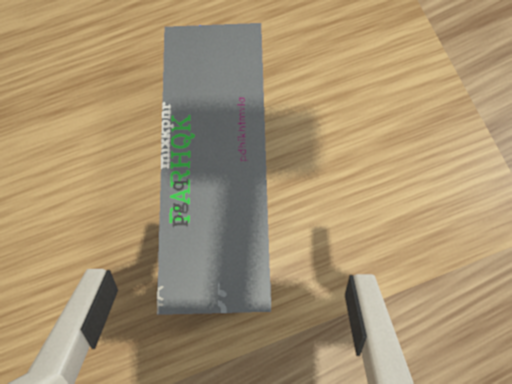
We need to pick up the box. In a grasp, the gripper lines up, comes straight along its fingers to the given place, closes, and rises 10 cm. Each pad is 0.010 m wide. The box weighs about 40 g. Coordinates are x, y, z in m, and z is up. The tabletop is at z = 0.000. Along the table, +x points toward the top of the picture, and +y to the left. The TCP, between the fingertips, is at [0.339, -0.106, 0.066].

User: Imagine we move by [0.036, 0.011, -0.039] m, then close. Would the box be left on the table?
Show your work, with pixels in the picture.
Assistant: Open fingertips: [132, 187] and [294, 189]
Their height above the table: 0.027 m
Way in: clear.
The fingers overlap it by 0.008 m from their tips.
Width at the pads: 0.044 m
Once gripped, the pads press on it head-on.
Weight: about 40 g
Center of mass: [217, 166]
The pads can hold that.
Answer: No

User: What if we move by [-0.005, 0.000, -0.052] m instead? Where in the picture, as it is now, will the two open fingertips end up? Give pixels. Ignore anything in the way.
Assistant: [163, 286] and [319, 290]

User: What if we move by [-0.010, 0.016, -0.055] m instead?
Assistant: [127, 296] and [281, 299]
